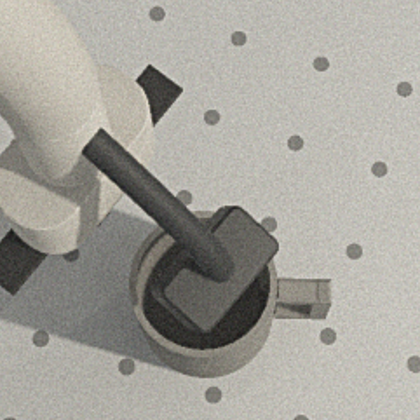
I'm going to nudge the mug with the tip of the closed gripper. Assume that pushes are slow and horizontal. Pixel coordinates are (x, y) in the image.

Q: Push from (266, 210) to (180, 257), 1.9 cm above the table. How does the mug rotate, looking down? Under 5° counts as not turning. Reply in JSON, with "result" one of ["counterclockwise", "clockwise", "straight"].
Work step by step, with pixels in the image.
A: In the image, it goes mostly left.
The center of mass is at (217, 300). Projected to the push's height, it's at (217, 306).
The push's line passes above the center of mass.
Pushing left, above the center of mass, turns it counterclockwise.
Answer: {"result": "counterclockwise"}
